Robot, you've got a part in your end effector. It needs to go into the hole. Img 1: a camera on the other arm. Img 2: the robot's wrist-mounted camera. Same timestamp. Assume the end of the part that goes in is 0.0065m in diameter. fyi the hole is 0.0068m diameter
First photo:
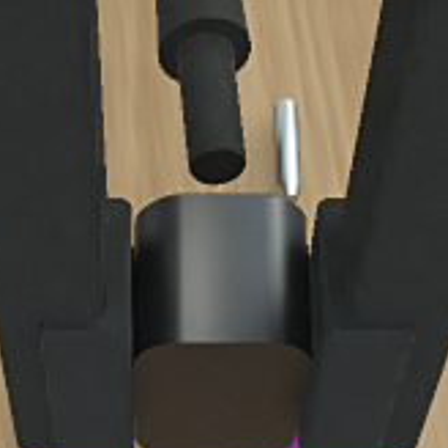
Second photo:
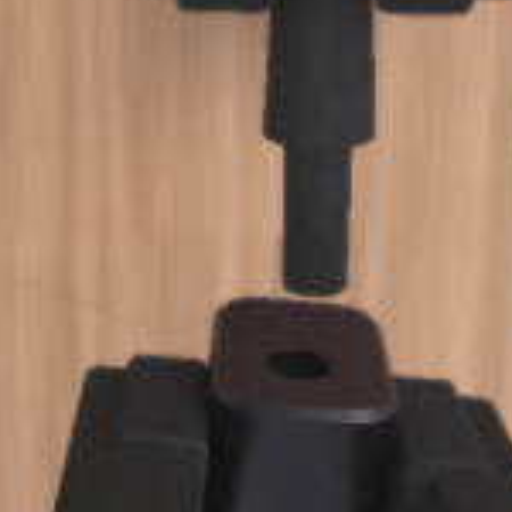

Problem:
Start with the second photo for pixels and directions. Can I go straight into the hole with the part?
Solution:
Not yet. Swing the part's back end 5° right, pivoting on its leading end. Move the part 0.8 mm left and 1.1 mm away from the camera. Then slide it straight in.

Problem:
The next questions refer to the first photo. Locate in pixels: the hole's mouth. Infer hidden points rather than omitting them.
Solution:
[212, 244]

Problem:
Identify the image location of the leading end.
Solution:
[217, 167]

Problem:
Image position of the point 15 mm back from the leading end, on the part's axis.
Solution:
[205, 56]

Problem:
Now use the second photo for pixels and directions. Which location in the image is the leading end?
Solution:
[314, 285]

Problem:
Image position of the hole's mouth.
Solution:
[297, 363]

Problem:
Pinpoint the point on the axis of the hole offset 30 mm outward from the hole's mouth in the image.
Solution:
[332, 74]

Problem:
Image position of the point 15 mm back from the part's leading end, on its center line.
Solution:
[318, 138]

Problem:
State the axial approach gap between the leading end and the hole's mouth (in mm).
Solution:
9.1

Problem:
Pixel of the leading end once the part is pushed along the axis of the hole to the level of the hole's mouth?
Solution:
[304, 369]

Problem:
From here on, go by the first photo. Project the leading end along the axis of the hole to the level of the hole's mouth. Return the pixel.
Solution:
[218, 238]
